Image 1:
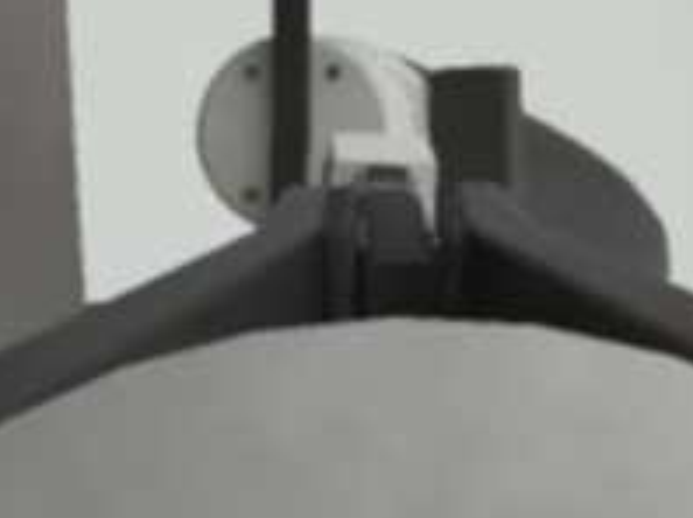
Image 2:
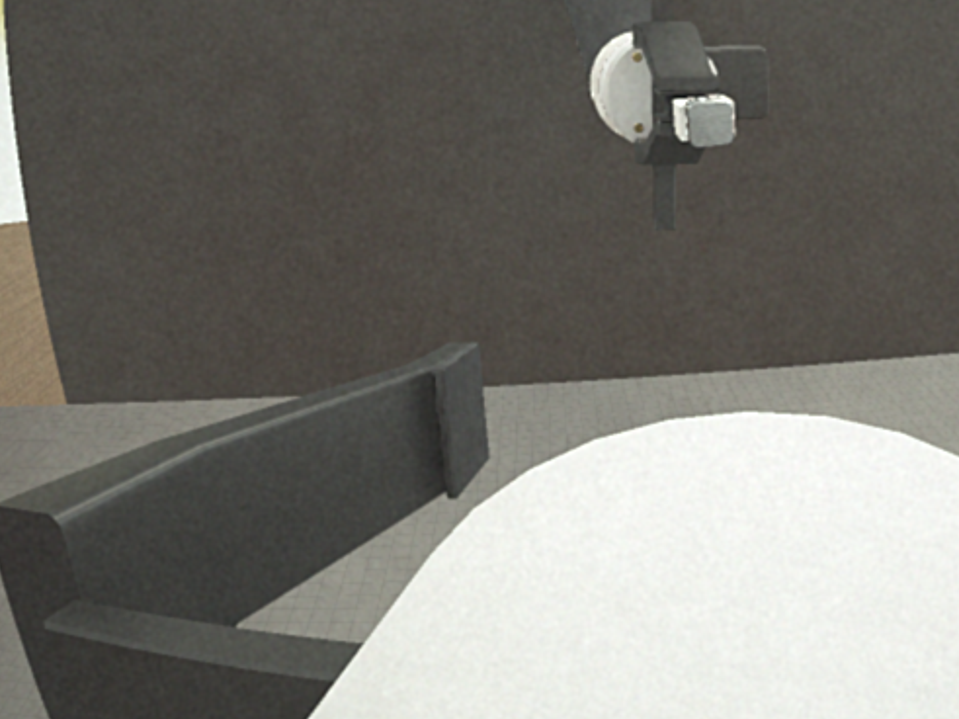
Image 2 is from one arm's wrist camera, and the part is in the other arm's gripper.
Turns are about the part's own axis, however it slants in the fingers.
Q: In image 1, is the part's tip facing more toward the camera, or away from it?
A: Away
